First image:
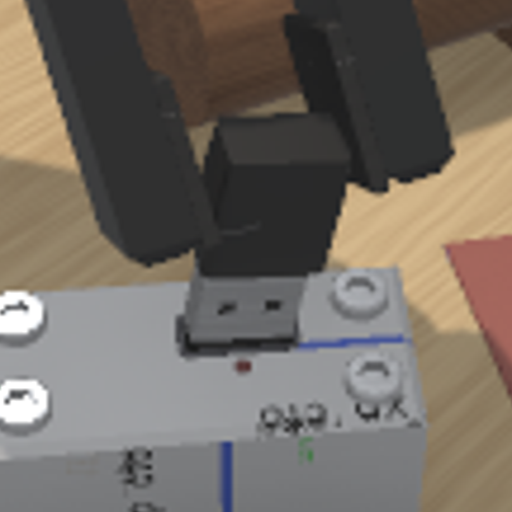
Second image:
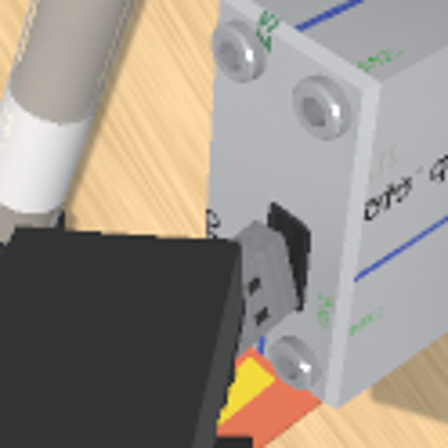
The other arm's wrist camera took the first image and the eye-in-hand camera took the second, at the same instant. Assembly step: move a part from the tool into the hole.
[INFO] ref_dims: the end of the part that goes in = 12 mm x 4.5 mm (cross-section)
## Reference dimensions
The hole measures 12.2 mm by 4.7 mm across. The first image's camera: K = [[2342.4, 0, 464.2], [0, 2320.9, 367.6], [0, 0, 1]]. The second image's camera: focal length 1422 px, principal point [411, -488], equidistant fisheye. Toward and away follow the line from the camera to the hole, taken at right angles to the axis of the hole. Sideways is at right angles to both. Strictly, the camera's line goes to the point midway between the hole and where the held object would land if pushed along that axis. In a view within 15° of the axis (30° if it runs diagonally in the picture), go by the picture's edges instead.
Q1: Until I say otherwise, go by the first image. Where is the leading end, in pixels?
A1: [237, 325]
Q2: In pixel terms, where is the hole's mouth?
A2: [237, 332]
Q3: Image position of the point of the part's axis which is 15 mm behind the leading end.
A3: [260, 234]
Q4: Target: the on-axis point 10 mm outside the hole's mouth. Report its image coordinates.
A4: [237, 277]
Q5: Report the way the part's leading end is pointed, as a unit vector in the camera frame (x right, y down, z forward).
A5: [-0.24, 0.66, 0.72]
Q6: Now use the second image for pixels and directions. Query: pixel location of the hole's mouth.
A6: [286, 258]
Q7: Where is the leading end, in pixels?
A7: [278, 262]
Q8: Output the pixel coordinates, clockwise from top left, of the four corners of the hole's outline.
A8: [275, 208], [305, 230], [297, 306], [268, 284]
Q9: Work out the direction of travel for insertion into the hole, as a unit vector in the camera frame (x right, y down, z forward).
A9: [0.66, -0.10, 0.75]
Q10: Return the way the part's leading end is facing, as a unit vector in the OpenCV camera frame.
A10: [0.62, -0.28, 0.73]
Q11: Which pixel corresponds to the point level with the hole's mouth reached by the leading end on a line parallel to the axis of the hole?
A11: [286, 258]
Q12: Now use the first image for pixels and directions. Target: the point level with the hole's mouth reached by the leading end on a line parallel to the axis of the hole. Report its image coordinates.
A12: [237, 332]
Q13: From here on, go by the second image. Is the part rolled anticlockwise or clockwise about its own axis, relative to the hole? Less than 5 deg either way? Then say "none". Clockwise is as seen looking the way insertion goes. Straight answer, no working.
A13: anticlockwise
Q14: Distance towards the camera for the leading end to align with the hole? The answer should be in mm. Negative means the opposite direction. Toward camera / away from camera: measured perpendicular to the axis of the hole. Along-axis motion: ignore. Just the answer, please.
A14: 0.0
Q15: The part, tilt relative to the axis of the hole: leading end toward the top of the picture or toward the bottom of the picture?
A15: up
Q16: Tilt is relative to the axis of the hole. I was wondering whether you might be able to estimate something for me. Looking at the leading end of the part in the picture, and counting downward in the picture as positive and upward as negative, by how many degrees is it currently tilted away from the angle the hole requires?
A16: -8.5°
